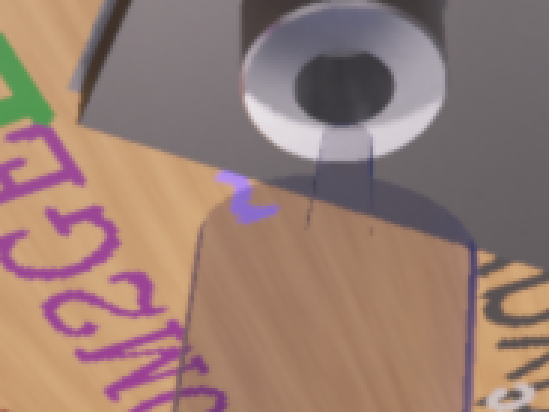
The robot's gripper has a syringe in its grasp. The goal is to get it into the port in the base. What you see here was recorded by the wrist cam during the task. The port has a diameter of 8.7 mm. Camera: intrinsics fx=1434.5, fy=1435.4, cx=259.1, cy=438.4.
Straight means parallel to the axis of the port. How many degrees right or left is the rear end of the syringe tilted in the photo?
6.5° left.
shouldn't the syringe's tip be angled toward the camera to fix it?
no
